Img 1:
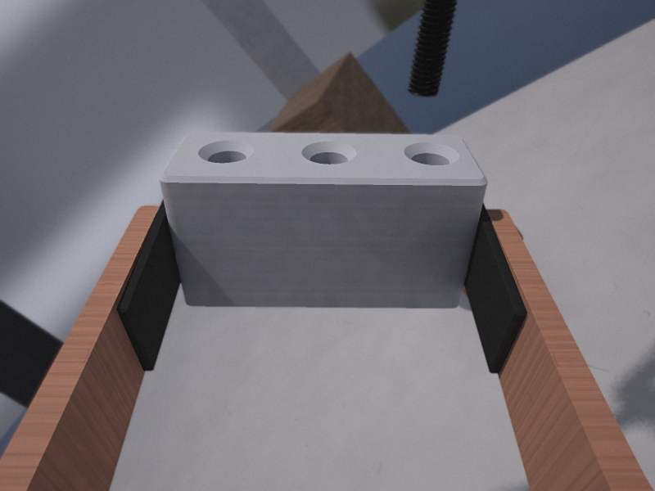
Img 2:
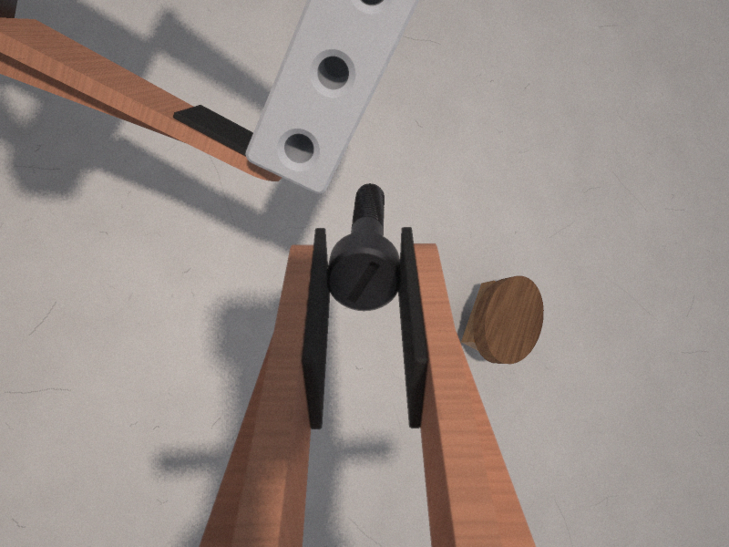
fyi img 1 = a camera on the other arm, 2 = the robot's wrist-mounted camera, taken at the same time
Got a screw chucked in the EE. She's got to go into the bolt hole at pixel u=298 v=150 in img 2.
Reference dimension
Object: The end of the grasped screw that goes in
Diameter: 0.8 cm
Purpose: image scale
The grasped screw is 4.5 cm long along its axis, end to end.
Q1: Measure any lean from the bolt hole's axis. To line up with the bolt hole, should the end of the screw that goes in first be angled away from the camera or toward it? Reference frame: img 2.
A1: away
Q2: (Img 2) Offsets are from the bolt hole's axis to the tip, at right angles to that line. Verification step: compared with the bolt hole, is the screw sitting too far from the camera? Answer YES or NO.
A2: YES
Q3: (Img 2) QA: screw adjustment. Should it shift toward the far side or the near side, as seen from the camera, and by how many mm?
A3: Near side, 7 mm
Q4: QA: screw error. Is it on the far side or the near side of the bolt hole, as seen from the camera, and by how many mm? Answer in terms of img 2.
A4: Far side, 7 mm
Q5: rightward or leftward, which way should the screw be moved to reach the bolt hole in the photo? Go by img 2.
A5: leftward
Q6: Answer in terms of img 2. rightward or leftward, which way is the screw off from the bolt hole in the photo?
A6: rightward
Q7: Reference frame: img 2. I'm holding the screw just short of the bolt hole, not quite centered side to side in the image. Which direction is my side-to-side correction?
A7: Leftward.
